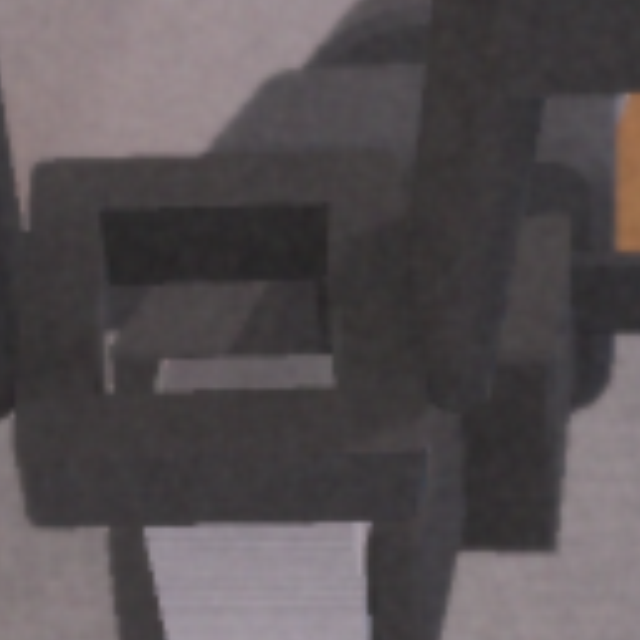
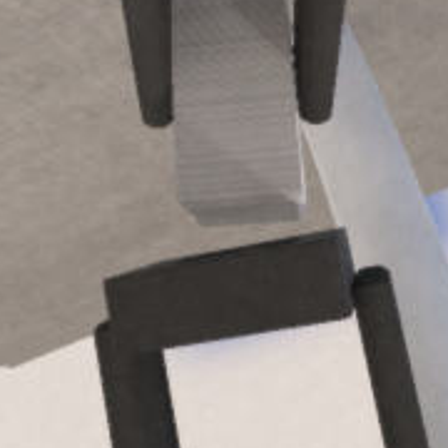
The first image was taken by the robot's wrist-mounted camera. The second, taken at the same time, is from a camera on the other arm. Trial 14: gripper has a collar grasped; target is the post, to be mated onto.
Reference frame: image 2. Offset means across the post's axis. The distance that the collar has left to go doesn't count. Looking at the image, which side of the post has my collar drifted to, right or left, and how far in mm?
Left, 2.3 mm

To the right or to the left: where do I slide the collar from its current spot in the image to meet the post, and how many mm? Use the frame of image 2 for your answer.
To the right, 2.3 mm

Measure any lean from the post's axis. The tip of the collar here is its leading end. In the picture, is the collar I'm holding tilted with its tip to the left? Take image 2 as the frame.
Yes

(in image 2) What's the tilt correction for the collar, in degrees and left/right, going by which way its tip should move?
8° right

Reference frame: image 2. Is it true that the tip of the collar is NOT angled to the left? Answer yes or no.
no

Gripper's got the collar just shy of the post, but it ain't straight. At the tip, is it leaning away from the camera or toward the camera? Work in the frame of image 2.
Toward

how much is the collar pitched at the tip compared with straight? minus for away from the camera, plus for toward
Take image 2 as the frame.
+11°

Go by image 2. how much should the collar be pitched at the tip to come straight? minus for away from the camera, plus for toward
-11°
